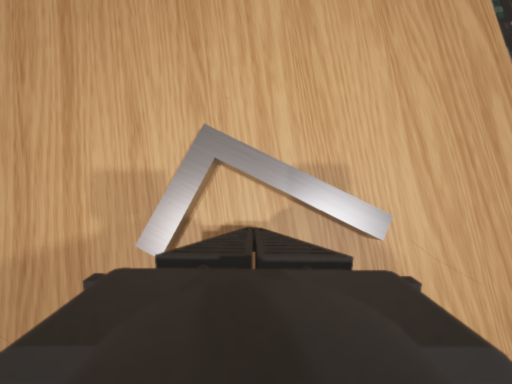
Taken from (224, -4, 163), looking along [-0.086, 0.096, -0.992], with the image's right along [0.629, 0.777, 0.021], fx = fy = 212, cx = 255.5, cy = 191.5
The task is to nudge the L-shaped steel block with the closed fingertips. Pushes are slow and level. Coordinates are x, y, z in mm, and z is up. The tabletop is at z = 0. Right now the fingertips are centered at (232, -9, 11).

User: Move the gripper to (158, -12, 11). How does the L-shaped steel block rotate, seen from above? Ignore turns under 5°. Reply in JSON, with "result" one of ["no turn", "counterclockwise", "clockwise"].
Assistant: {"result": "clockwise"}
